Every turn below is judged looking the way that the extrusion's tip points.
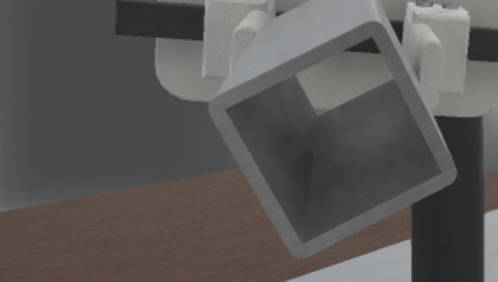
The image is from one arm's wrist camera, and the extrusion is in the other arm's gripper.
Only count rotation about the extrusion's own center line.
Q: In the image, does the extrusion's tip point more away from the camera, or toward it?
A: Toward
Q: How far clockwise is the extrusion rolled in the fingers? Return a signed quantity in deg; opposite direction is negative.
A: 31.2
